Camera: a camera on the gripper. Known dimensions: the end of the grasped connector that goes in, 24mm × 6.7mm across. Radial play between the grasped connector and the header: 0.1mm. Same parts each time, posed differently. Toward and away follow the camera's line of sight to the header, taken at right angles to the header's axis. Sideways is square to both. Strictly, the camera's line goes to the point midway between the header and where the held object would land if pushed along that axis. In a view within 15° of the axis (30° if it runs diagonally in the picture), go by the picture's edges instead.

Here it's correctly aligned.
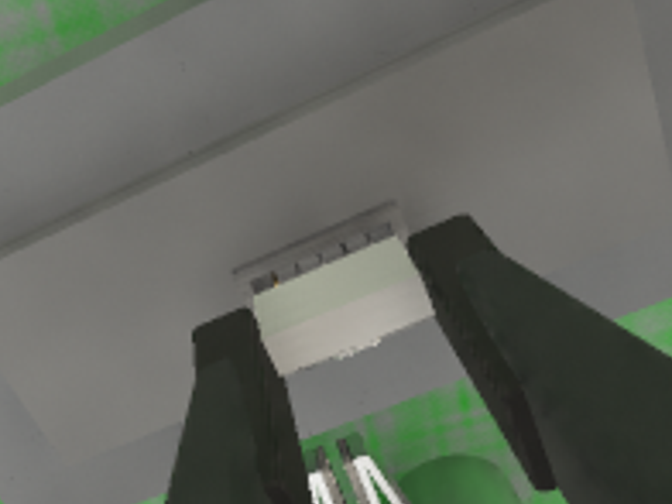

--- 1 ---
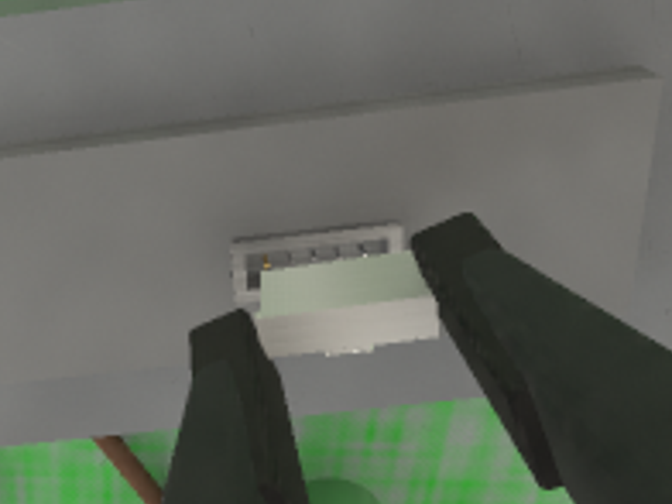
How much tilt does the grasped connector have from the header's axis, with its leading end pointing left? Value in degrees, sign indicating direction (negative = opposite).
-7
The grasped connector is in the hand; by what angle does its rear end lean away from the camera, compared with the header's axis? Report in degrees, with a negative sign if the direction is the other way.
1

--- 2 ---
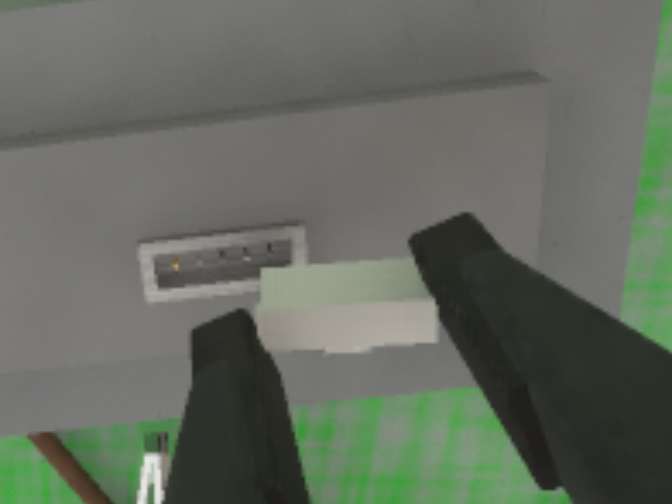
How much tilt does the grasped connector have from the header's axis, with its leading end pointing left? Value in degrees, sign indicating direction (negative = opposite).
-7

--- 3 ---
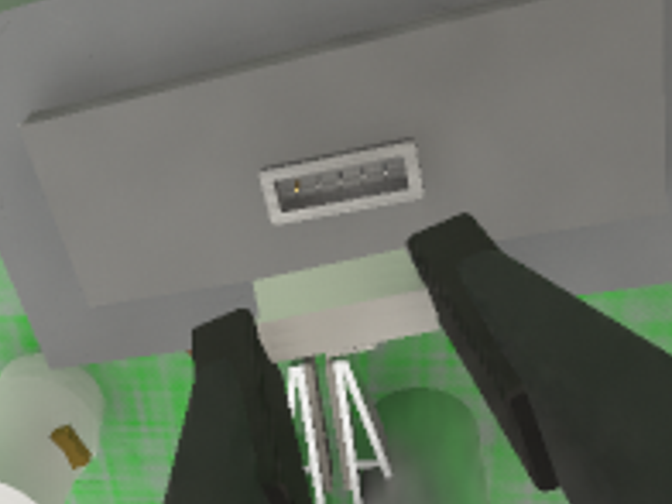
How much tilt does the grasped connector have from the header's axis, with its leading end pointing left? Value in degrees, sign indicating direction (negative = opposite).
11
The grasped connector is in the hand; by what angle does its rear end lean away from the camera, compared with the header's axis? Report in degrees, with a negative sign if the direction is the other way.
-4

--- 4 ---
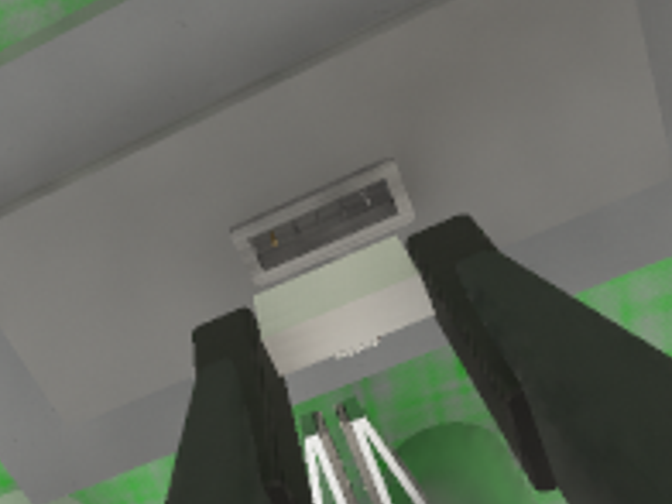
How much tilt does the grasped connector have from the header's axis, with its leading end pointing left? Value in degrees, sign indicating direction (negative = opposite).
0
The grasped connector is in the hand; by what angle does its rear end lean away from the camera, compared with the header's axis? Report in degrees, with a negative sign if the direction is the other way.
0

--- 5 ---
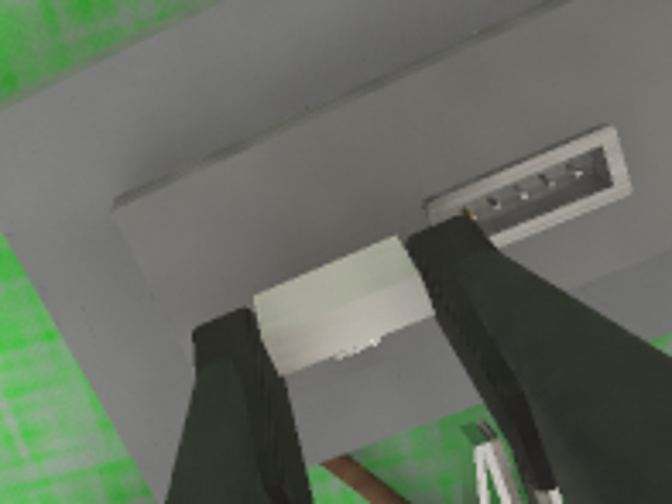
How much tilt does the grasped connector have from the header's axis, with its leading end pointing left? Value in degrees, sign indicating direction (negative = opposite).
2
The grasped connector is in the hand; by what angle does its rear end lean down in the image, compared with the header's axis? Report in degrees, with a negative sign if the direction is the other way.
5

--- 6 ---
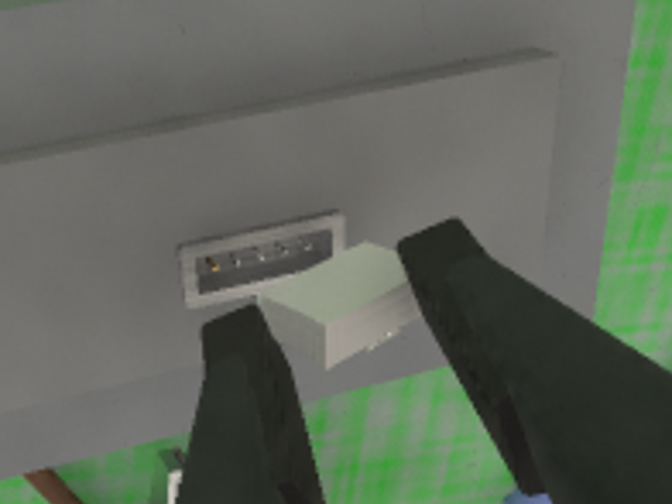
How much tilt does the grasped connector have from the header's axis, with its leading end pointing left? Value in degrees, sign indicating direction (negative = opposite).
19

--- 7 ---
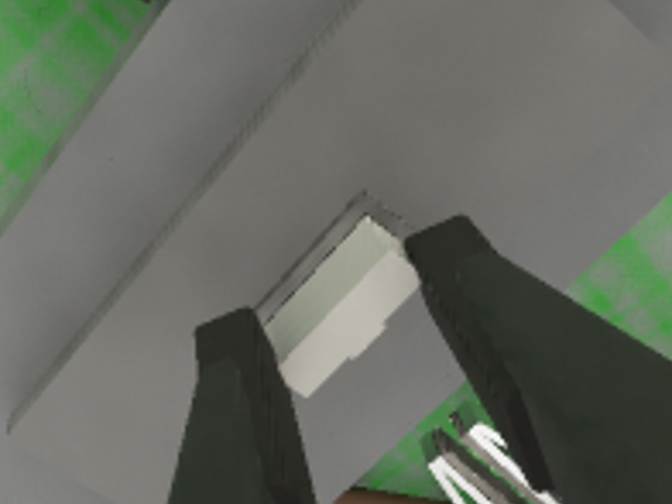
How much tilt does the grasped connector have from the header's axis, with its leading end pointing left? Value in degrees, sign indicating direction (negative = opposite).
0
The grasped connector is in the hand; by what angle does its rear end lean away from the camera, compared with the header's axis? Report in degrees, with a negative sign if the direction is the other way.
0
